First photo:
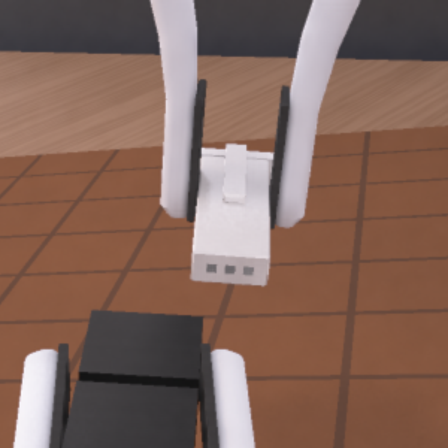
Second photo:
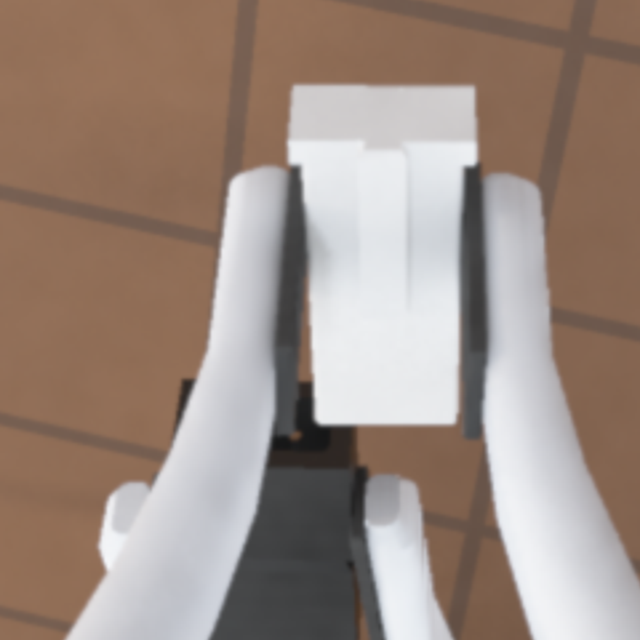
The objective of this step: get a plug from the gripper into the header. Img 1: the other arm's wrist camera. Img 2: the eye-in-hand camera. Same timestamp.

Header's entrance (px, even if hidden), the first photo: (147, 340)
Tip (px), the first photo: (229, 269)
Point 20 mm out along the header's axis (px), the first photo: (158, 257)
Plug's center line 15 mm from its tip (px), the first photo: (232, 212)
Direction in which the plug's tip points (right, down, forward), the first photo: [-0.10, 0.63, -0.77]
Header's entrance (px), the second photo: (263, 423)
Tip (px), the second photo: (387, 400)
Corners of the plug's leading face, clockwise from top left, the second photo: (319, 375), (455, 375), (456, 426), (316, 426)
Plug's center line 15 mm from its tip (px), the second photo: (385, 263)
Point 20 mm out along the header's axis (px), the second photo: (249, 252)
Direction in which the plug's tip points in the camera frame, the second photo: [-0.01, 0.72, 0.69]
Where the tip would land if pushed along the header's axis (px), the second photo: (388, 479)
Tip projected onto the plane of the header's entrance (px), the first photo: (228, 312)
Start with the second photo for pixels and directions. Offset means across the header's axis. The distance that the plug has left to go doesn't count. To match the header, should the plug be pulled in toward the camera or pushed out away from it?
Pushed out
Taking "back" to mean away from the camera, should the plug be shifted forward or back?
back
